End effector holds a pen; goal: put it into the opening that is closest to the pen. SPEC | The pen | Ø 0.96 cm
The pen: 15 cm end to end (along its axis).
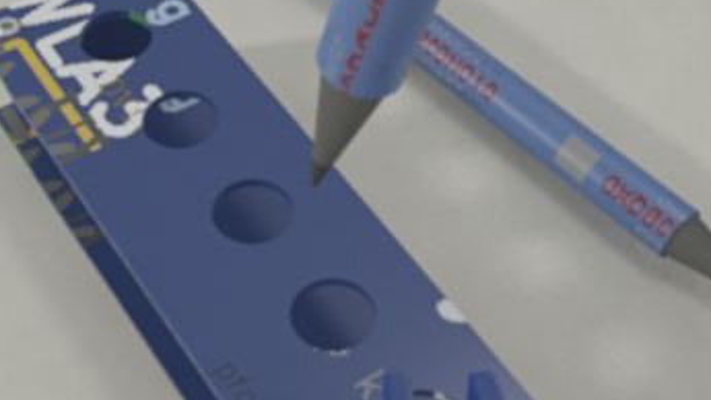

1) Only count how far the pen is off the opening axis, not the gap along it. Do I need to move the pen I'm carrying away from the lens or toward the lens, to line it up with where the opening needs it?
I need to move it away from the lens.
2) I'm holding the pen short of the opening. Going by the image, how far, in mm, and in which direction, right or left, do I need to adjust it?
2.6 mm, right
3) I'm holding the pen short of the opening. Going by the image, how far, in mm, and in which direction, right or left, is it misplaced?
2.6 mm, left
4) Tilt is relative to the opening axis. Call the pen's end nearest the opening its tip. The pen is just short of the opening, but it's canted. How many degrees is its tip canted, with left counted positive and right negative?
+14°
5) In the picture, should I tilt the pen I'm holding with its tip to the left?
No
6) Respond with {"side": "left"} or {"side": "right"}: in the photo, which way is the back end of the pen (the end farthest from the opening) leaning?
{"side": "right"}
